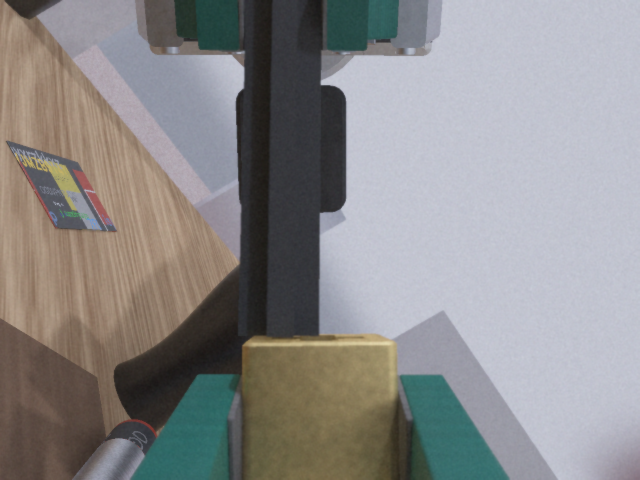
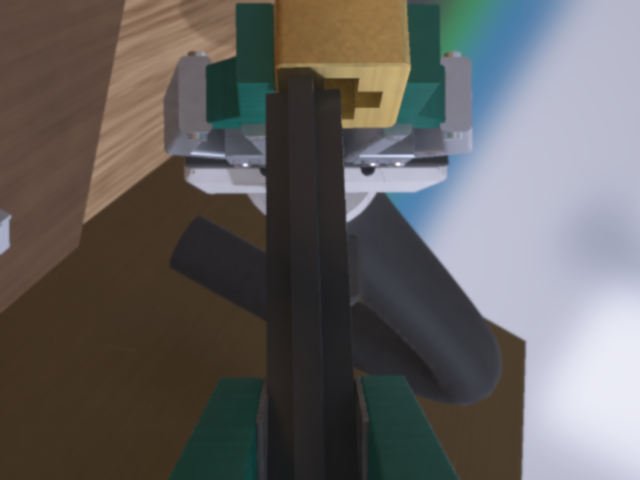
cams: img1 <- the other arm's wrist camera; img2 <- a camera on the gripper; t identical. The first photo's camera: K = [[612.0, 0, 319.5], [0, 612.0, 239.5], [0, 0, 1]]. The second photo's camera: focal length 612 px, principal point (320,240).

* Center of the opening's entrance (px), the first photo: (318,337)
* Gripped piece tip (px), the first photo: (278,335)
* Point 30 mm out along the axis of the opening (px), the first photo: (316,149)
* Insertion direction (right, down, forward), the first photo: [0.01, 1.00, -0.10]
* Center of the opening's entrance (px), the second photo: (340,100)
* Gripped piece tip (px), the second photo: (303,97)
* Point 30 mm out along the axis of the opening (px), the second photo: (344,267)
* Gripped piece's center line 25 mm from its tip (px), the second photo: (307,235)
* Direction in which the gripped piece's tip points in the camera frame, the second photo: [-0.03, -0.95, 0.30]
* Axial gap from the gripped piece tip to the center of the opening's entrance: 0.3 mm
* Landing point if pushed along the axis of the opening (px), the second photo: (303,95)
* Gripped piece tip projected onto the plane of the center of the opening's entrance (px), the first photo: (278,337)
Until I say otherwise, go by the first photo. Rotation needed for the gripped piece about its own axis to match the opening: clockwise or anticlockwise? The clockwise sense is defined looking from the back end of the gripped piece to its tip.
Clockwise
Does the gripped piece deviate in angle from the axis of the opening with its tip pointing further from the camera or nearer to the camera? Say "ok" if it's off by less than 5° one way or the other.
ok
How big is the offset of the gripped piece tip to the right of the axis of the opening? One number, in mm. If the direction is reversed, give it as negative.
-6.3
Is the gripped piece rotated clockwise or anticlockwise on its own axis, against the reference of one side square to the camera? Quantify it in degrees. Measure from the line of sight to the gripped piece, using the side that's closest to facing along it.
3° anticlockwise
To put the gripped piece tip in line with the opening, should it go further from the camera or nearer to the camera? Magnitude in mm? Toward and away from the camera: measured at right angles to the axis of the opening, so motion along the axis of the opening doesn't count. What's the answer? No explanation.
1.7 mm nearer
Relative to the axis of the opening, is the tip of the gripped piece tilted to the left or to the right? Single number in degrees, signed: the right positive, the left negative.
-1
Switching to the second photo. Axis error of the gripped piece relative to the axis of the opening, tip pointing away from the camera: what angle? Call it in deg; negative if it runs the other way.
+1
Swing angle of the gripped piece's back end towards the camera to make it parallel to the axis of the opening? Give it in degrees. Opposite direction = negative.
-1
